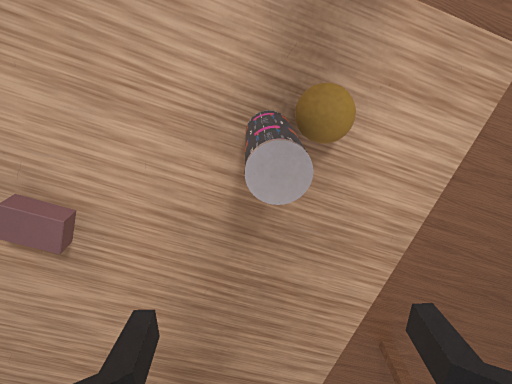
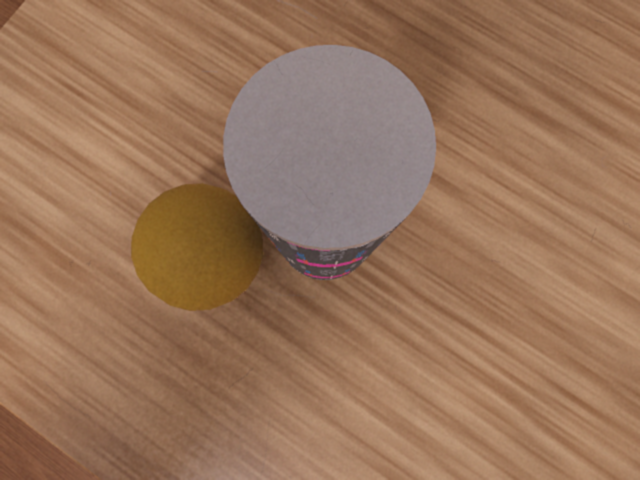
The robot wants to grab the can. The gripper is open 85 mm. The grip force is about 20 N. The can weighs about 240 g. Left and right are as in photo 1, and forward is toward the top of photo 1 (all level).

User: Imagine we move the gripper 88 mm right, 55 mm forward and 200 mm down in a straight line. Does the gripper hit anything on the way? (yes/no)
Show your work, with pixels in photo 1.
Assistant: Path of the gripper's tip: [284, 320] to [364, 88]
Height above the table: 282 mm to 82 mm
Nothing is in the way.
Answer: no
